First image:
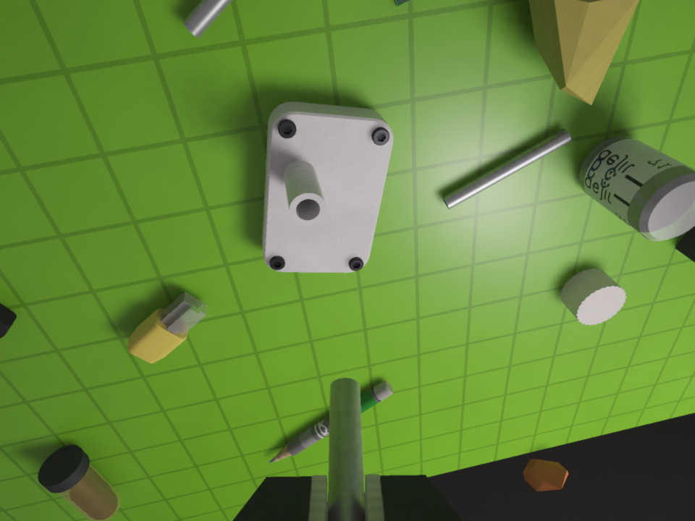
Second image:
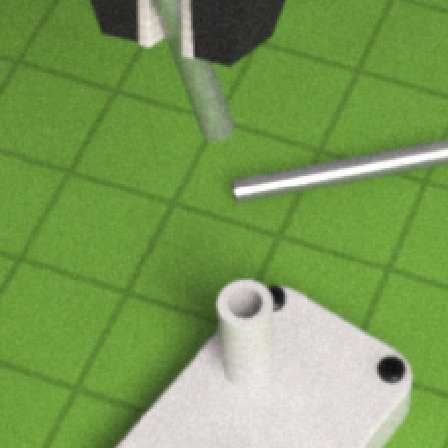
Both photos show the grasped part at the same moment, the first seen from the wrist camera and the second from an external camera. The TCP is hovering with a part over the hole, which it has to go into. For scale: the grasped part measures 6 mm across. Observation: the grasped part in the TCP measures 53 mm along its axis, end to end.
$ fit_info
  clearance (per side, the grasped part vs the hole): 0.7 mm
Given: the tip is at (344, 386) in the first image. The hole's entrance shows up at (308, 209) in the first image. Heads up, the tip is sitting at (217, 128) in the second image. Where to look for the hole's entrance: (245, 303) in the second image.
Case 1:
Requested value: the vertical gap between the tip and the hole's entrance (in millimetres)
63.1
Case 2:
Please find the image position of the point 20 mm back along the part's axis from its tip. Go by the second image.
(190, 53)
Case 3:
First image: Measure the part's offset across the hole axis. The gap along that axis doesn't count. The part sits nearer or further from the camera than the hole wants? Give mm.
Further, 5.6 mm.
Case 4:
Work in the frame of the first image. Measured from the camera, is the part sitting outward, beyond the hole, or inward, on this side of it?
Outward
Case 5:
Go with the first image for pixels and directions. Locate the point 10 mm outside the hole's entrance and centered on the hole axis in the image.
(311, 226)
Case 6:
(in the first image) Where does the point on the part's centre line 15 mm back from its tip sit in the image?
(345, 460)
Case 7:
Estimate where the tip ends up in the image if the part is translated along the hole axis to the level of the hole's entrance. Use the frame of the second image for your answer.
(232, 323)
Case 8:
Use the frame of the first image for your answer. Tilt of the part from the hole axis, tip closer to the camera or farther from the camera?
closer
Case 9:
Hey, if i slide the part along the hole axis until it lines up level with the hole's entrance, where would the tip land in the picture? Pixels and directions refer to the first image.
(309, 225)
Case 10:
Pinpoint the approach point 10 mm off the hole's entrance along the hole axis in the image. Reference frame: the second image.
(243, 275)
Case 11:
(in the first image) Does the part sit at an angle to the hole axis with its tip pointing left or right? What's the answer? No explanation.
right
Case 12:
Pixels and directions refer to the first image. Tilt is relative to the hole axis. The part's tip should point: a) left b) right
a
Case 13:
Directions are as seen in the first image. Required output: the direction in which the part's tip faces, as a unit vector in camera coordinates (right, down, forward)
[-0.01, -0.64, 0.77]
